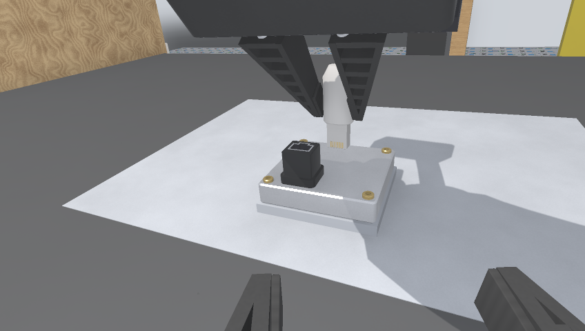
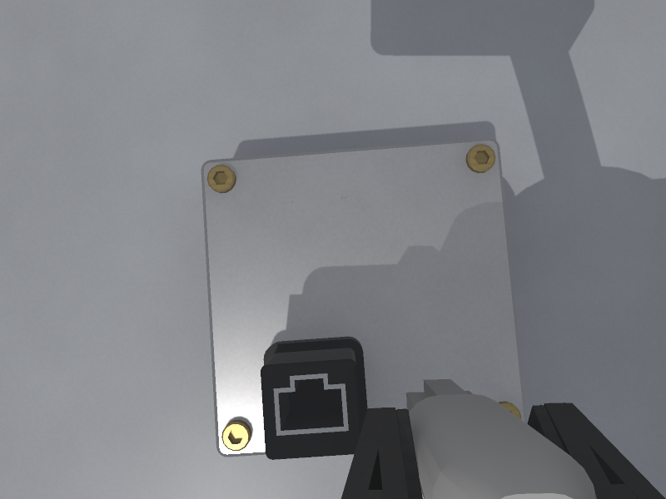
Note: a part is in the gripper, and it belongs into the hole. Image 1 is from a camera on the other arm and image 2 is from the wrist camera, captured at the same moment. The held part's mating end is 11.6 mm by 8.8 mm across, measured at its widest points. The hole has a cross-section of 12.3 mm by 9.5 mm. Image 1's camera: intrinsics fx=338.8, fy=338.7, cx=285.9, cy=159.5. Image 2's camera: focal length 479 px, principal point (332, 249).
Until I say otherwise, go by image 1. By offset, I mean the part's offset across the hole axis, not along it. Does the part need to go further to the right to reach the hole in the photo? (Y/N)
N

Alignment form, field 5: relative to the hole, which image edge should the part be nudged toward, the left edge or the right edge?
Left edge

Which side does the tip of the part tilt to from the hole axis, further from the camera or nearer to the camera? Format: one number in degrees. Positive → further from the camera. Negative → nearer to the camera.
-0.9

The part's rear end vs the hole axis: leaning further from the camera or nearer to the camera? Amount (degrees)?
0.9 deg further

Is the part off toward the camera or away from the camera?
toward the camera

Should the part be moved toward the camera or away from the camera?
away from the camera

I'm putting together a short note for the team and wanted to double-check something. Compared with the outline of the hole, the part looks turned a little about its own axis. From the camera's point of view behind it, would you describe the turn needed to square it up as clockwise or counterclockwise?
Counterclockwise

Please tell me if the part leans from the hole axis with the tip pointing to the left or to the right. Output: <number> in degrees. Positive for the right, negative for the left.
-0.3
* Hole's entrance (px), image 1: (300, 147)
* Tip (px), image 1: (338, 146)
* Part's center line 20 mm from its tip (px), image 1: (338, 112)
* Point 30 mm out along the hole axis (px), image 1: (298, 99)
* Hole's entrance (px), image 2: (310, 409)
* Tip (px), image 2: (438, 409)
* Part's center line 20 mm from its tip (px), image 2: (465, 443)
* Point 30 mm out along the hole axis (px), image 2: (295, 470)
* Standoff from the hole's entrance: 4 mm
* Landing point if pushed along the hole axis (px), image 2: (434, 404)
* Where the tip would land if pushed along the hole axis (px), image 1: (338, 151)
